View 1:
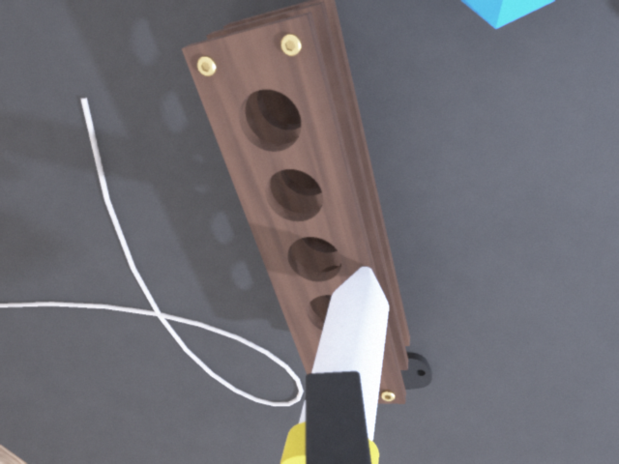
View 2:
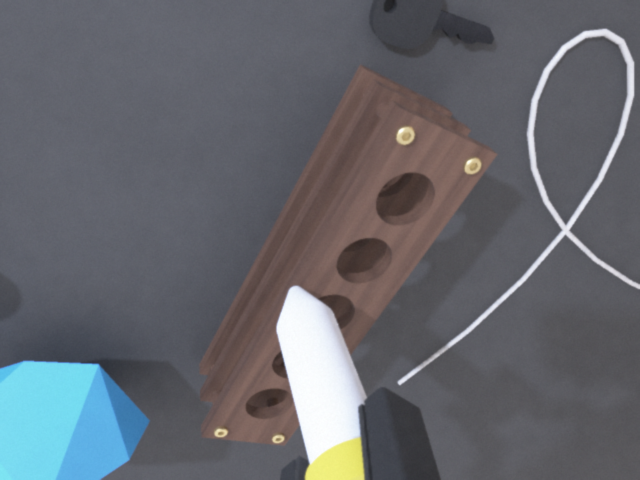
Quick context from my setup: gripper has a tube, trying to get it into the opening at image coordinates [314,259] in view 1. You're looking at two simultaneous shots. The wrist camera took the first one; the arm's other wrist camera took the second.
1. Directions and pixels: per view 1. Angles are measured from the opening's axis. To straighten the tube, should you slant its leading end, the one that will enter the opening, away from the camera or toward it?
away

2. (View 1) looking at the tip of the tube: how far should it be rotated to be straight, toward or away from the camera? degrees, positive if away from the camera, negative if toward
+3°

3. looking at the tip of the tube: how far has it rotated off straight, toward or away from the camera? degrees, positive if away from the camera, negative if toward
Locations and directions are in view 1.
-3°

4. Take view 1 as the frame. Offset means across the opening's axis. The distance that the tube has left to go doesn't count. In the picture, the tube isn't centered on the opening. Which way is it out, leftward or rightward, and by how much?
Rightward, 16 mm

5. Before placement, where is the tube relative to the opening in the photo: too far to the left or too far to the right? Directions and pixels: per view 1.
It's too far to the right.

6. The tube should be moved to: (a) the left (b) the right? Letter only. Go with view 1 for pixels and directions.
a
